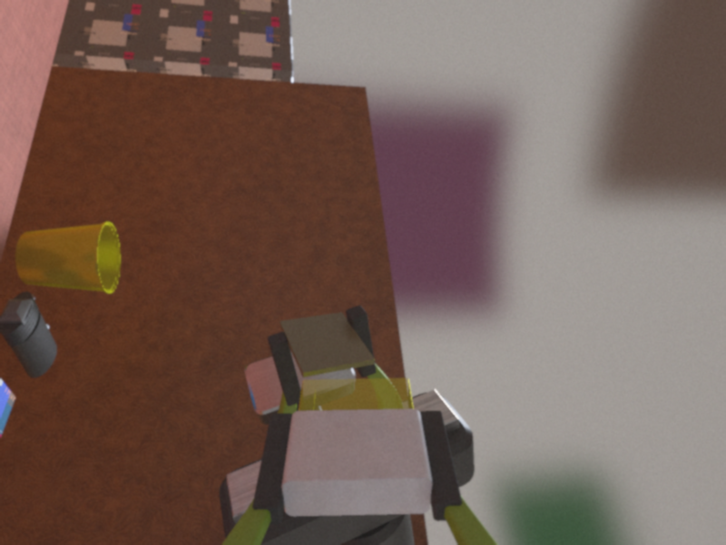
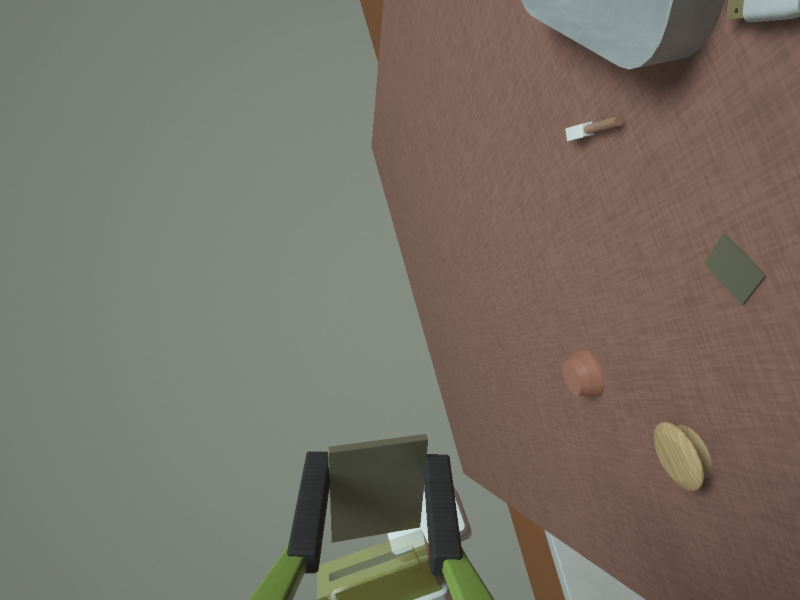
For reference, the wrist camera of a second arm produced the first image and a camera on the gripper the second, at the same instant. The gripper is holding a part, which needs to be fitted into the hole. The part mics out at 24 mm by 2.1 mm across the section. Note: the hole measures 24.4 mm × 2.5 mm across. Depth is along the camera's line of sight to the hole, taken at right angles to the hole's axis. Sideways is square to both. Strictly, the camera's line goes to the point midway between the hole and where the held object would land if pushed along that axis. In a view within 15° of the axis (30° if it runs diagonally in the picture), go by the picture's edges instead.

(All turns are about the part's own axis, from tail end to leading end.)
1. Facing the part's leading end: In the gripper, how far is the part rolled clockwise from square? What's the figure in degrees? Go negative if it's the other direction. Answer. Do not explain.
12.4
